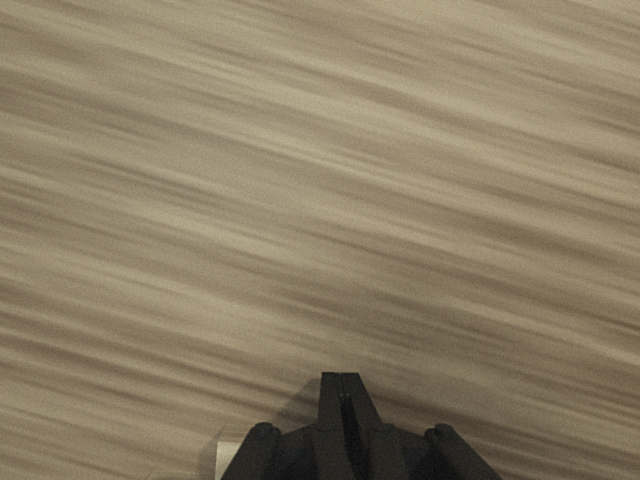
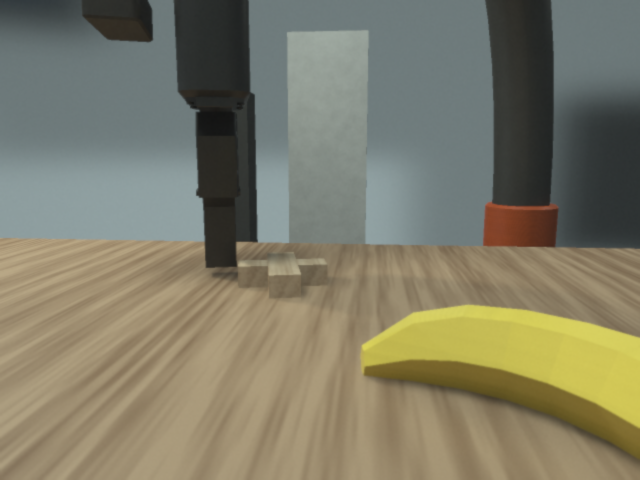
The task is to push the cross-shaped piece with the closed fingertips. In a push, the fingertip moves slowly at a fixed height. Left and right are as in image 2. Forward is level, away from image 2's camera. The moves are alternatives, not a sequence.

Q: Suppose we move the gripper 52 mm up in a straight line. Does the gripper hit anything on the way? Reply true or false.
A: false

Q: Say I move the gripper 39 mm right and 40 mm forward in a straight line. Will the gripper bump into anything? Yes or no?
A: No

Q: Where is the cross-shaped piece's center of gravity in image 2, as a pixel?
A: (282, 272)

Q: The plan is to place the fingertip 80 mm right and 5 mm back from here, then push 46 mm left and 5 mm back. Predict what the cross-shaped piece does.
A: It slides, and turns counterclockwise by about 30° (seen from above).

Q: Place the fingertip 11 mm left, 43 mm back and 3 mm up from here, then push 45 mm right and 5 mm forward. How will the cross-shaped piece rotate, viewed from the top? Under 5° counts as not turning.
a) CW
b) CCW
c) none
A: b

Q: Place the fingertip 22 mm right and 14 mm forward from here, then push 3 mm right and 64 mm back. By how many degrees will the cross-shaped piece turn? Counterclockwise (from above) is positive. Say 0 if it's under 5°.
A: 43

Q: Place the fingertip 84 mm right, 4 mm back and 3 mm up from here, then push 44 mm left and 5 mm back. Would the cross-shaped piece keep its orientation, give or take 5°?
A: No

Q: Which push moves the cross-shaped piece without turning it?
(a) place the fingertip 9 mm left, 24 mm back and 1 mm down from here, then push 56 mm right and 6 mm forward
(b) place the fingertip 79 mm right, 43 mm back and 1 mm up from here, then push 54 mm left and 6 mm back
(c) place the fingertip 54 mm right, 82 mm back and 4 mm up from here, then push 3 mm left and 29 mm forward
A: (c)

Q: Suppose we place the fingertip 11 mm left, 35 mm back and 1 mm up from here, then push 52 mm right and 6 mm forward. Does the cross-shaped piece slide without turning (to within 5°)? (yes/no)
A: yes

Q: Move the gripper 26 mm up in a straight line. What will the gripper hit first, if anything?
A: Nothing

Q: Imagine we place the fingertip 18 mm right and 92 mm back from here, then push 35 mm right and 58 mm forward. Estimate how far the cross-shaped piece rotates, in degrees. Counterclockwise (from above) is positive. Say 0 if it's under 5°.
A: 24

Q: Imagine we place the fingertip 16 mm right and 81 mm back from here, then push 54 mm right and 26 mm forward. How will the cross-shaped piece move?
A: It slides, and turns counterclockwise by about 45° (seen from above).
